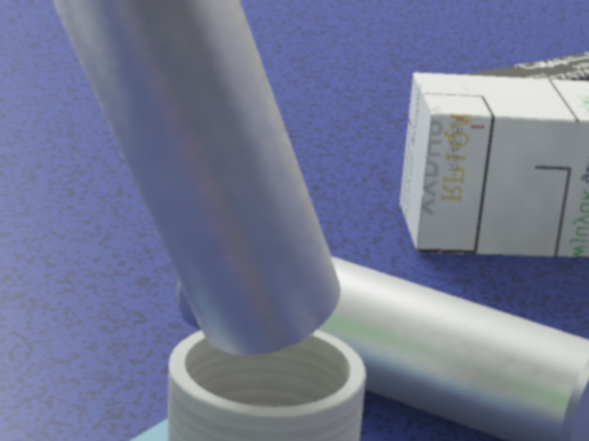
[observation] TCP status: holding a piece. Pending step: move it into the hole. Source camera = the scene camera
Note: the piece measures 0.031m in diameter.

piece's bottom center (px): [273, 311]
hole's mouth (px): [268, 364]
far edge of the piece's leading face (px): [271, 273]
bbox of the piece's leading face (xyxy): [212, 270, 333, 354]
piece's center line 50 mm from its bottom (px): [194, 116]
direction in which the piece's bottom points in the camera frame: [0.24, 0.71, 0.66]
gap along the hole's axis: 14.1 mm
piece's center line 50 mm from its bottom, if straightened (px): [287, 84]
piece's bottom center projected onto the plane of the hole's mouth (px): [269, 369]

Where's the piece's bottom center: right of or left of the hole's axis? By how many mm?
right, 0.4 mm

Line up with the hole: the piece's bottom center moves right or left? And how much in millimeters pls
left, 0.4 mm

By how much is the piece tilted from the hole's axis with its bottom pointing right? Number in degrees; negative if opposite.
+20

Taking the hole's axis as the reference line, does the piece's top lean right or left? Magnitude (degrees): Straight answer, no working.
left, 20°

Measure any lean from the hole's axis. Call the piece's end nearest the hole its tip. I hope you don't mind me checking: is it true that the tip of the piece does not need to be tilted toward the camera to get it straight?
No

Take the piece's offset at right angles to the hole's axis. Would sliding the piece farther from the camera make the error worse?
No
